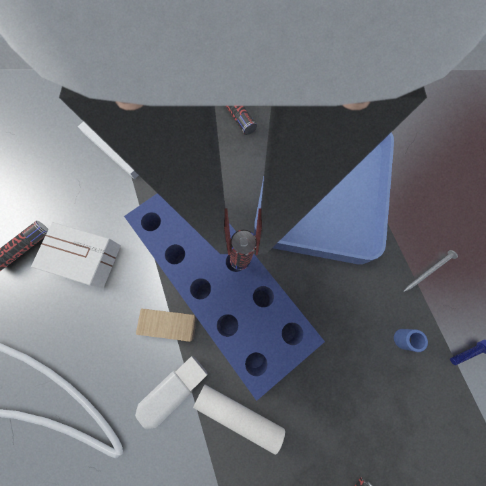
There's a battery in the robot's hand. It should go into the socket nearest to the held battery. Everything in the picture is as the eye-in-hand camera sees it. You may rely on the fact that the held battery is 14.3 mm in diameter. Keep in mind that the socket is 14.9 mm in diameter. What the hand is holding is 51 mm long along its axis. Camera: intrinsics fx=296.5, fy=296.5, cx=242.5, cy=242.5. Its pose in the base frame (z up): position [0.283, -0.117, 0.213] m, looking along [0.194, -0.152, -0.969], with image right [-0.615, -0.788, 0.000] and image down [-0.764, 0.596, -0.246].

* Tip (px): [240, 259]
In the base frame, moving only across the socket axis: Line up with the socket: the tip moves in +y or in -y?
+y
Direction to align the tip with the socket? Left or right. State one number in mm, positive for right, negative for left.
-3.2
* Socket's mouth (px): [235, 261]
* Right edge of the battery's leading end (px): [250, 260]
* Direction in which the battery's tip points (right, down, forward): [-0.05, 0.25, 0.97]
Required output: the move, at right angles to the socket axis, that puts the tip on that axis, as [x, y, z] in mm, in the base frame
[1.9, 2.5, 0.0]
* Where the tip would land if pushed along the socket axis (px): [240, 261]
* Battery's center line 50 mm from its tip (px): [243, 242]
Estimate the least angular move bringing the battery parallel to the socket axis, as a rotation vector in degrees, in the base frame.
[-2, 2, 0]
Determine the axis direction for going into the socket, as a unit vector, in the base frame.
[0.00, 0.00, -1.00]
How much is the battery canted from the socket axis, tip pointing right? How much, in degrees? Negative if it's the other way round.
-3
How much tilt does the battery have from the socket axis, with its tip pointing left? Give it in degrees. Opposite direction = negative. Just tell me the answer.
3
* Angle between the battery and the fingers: 6 degrees
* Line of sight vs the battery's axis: 11 degrees
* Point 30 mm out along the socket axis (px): [234, 252]
